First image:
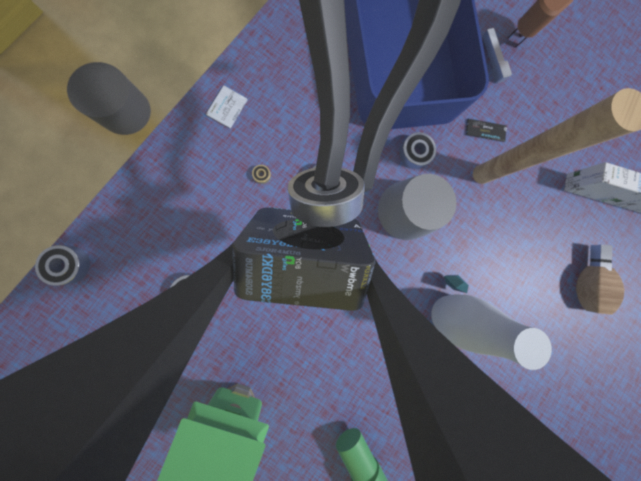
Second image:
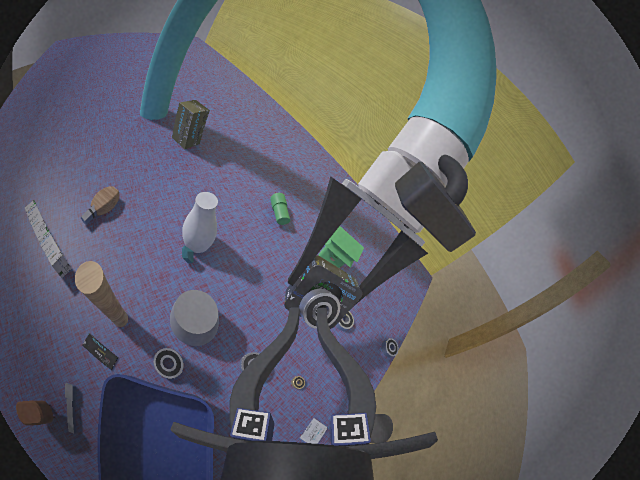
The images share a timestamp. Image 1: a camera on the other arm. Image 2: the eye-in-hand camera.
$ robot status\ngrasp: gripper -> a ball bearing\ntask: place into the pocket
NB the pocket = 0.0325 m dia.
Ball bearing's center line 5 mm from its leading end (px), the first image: (326, 194)
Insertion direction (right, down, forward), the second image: [-0.08, -0.32, 0.94]
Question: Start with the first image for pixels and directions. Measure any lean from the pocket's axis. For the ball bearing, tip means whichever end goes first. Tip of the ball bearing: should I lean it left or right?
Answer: Left.
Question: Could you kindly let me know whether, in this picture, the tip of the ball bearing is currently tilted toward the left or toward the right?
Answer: The tip is tilted toward the right.
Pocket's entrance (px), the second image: (324, 298)
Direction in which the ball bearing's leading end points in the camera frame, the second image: [-0.39, -0.15, 0.91]
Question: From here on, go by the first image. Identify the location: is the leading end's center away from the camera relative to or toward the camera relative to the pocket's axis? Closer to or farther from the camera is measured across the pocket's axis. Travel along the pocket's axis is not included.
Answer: Away
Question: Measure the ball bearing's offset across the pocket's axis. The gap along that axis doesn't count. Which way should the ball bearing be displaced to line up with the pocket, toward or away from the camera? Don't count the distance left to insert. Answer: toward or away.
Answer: toward
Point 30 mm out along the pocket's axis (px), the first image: (317, 164)
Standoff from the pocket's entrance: 13.1 mm
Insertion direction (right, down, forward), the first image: [-0.13, 0.90, 0.42]
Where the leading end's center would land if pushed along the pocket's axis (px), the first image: (322, 230)
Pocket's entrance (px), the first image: (309, 232)
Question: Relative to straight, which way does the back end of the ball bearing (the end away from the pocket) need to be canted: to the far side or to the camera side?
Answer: Far side
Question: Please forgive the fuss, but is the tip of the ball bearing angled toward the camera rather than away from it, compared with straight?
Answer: No
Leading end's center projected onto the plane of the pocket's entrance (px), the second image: (316, 298)
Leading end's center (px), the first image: (326, 204)
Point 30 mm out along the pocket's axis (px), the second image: (328, 319)
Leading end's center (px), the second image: (317, 306)
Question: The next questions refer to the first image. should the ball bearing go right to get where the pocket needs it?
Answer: no
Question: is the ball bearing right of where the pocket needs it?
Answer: yes
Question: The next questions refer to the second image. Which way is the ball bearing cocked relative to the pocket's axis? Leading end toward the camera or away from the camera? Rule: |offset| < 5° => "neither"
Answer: Away
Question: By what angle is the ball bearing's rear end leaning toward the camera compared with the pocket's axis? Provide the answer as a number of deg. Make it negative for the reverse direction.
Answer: 7
